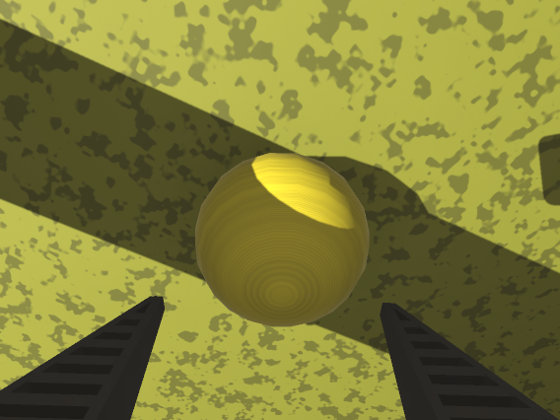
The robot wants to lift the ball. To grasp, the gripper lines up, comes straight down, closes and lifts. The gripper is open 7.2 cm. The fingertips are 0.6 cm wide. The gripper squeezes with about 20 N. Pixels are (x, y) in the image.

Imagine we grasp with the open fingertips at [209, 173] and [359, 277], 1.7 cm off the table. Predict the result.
It's held firmly, and lifts cleanly.
